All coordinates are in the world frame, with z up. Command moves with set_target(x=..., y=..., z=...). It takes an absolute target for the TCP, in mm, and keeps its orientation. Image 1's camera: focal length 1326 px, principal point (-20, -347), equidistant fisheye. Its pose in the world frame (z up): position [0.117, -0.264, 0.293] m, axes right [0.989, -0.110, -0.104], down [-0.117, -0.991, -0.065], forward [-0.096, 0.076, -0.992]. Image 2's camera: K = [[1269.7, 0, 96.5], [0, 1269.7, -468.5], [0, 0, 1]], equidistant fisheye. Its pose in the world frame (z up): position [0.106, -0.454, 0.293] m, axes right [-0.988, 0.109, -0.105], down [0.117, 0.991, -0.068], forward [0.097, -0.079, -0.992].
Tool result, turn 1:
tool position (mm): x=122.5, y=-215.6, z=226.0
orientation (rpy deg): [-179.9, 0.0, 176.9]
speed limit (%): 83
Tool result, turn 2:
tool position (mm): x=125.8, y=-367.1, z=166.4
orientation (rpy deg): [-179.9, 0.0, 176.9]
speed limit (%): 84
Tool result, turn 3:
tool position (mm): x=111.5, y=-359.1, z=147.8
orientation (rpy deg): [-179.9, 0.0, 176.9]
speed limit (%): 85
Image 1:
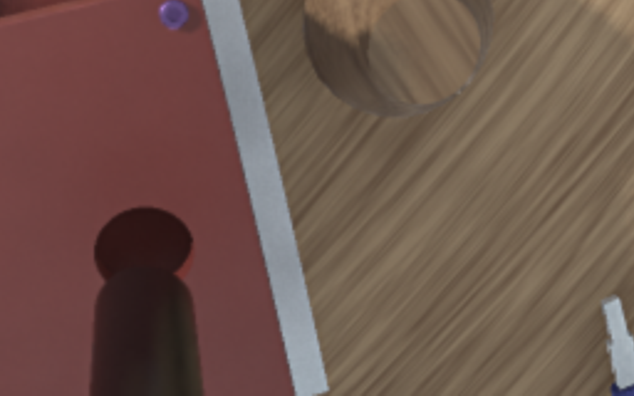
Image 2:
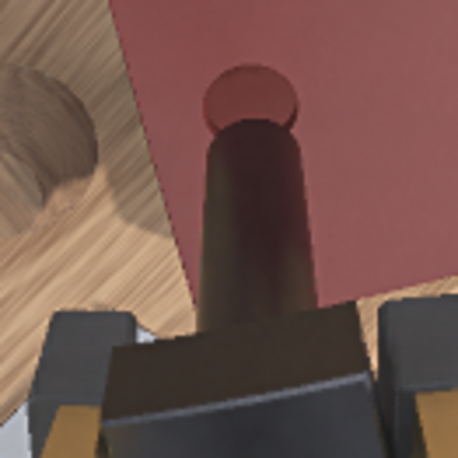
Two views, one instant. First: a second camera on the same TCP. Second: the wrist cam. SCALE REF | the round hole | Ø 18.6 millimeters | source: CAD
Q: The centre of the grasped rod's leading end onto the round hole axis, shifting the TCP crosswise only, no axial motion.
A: set_target(x=111.9, y=-358.9, z=147.8)
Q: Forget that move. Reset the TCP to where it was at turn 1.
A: set_target(x=122.5, y=-215.6, z=226.0)
